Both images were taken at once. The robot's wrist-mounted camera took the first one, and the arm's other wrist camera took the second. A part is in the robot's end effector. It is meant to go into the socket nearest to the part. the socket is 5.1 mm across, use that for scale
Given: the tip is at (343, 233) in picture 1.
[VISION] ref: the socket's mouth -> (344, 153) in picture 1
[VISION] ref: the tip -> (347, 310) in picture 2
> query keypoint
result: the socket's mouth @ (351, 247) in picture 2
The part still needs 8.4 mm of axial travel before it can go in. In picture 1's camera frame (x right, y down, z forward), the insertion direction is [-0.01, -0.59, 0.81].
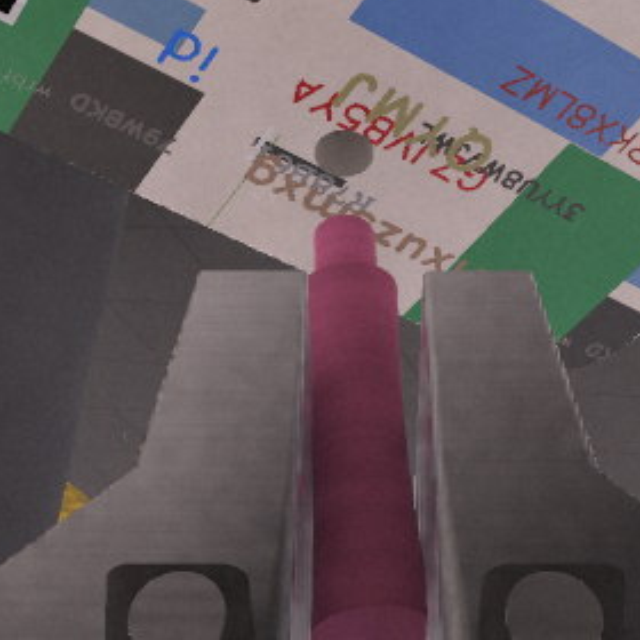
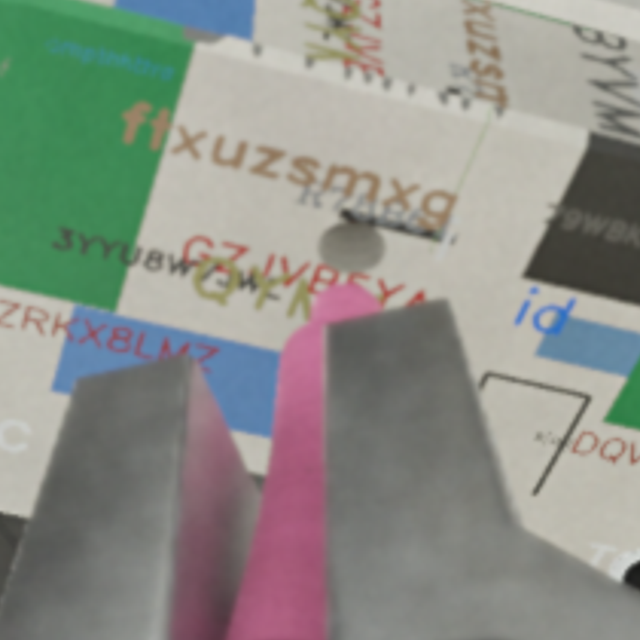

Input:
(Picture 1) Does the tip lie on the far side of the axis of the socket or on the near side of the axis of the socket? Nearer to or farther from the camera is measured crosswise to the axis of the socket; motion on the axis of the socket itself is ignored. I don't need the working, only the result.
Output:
far side
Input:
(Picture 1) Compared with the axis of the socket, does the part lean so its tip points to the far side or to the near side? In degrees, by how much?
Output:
near side, 7°
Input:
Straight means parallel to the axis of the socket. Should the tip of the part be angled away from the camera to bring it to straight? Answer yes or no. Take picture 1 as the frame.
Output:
yes
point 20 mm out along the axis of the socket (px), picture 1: (341, 329)
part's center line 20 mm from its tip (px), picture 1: (360, 458)
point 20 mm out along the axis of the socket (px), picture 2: (355, 454)
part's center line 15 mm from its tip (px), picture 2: (324, 460)
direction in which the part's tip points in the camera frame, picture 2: [0.11, -0.48, 0.87]
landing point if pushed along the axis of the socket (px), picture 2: (346, 232)
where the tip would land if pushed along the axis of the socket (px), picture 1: (344, 167)
